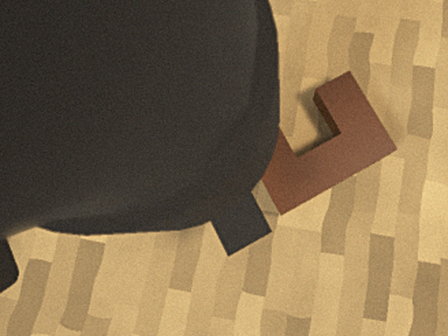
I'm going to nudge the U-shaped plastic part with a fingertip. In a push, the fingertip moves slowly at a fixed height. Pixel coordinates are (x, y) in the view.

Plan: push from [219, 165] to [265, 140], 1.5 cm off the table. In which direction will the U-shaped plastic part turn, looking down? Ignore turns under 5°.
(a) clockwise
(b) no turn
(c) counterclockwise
a

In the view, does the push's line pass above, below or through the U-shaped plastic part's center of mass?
Above it

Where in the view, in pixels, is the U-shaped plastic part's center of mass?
[317, 148]

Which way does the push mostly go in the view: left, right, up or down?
right
